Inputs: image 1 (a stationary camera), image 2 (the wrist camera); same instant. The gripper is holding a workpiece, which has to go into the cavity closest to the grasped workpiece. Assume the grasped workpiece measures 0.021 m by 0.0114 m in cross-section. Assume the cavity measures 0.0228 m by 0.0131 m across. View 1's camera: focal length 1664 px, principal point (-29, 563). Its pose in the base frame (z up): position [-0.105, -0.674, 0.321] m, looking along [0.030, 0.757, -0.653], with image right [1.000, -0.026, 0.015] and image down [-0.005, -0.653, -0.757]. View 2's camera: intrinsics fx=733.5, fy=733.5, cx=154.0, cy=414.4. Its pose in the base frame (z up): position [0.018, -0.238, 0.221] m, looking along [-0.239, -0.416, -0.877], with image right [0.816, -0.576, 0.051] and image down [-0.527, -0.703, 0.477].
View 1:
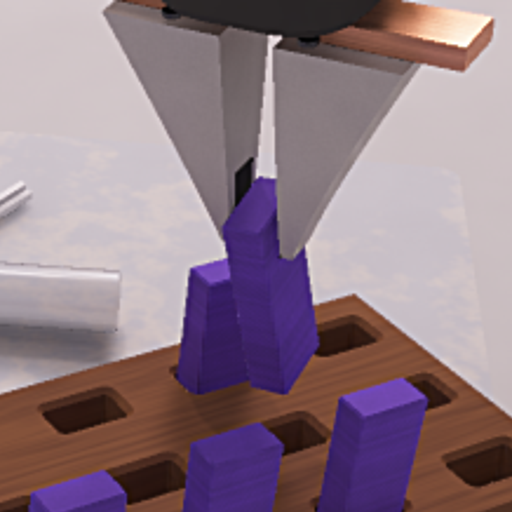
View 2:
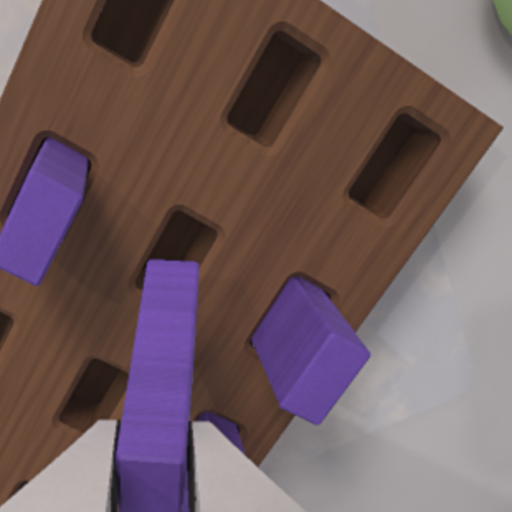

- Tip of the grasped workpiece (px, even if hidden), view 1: (285, 366)
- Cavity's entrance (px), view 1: (284, 435)
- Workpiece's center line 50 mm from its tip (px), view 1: (262, 228)
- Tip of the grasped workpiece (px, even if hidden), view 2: (172, 298)
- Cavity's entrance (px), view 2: (176, 261)
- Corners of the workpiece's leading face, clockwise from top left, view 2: (150, 260), (196, 263), (192, 333), (150, 331)
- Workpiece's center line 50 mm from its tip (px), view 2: (153, 464)
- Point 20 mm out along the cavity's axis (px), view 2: (182, 287)
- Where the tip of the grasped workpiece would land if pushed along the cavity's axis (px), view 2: (165, 267)
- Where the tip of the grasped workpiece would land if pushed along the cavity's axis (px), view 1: (273, 434)

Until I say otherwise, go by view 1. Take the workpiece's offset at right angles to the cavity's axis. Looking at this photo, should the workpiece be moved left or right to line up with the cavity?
It should be moved right.

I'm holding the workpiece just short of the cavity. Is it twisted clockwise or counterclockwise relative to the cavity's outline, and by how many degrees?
Counterclockwise, 29 degrees.

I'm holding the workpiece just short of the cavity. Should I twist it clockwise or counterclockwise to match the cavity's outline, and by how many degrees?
Clockwise, 29 degrees.

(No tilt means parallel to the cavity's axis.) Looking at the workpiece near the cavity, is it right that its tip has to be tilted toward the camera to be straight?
Yes

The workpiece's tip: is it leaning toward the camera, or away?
away

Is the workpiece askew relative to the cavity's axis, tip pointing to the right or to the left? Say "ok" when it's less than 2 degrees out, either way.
Right

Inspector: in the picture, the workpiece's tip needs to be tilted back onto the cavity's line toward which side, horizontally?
Left
